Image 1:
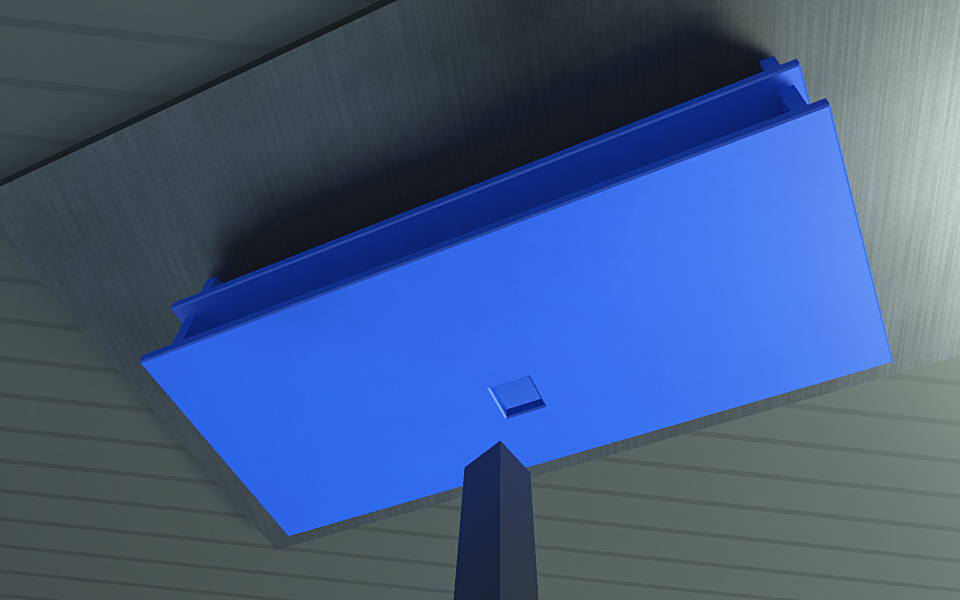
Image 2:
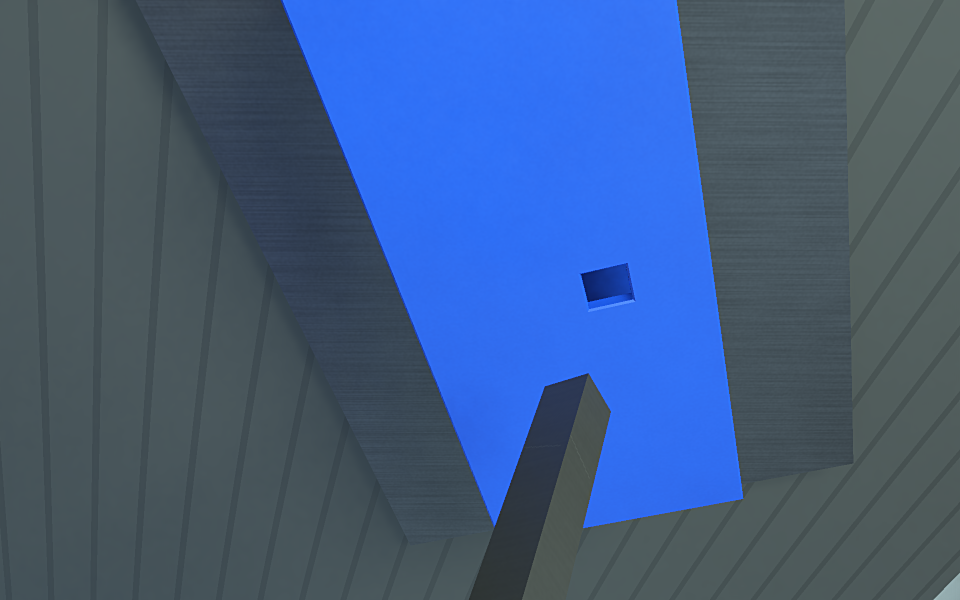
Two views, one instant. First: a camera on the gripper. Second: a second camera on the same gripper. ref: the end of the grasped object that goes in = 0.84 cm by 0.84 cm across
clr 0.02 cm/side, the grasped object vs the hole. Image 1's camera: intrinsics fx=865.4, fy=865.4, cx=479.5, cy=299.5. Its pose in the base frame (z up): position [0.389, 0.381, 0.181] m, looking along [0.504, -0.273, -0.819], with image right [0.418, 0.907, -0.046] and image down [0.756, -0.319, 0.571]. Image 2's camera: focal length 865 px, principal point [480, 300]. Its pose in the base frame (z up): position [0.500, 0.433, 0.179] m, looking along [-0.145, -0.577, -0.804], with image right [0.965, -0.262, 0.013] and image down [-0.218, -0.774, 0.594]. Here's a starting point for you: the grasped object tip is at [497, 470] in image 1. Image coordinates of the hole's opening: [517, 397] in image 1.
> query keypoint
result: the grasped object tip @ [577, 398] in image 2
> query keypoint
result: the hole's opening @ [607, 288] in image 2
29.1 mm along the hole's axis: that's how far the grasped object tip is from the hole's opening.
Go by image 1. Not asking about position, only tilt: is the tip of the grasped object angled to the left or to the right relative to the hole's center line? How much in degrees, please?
Left, 1 degree

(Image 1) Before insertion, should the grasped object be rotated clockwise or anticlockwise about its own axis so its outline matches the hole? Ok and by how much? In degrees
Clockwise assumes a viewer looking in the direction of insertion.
Clockwise, 16 degrees

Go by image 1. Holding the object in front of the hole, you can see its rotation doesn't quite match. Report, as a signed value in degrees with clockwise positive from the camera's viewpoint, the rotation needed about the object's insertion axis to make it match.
+16 degrees

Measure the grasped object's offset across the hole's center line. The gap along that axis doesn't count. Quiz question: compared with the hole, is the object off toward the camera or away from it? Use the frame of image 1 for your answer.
Toward it

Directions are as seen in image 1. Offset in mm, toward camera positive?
8.2 mm

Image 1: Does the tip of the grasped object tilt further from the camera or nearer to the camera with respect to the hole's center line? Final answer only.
Further

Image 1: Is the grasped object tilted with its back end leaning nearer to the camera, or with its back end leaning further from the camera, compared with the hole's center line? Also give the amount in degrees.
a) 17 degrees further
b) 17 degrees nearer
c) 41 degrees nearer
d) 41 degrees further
b

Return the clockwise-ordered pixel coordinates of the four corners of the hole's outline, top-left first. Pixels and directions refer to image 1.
[489, 388], [528, 376], [544, 406], [506, 417]

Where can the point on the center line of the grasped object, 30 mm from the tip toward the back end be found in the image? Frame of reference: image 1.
[496, 571]

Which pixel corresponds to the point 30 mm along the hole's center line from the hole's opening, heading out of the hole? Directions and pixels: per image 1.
[515, 505]

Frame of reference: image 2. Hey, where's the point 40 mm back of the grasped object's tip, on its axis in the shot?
[522, 584]

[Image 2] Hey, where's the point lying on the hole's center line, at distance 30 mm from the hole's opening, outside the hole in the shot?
[631, 393]

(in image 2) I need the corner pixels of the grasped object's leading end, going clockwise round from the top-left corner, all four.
[544, 386], [588, 372], [611, 411], [567, 423]

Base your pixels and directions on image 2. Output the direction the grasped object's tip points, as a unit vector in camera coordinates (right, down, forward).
[0.27, -0.51, 0.81]

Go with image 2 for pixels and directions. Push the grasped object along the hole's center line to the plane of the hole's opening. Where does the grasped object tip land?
[562, 296]

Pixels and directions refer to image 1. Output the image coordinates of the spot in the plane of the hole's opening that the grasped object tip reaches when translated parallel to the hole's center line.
[501, 367]

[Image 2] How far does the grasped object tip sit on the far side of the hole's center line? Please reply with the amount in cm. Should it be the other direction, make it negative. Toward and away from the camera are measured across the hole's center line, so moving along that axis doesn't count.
+0.01
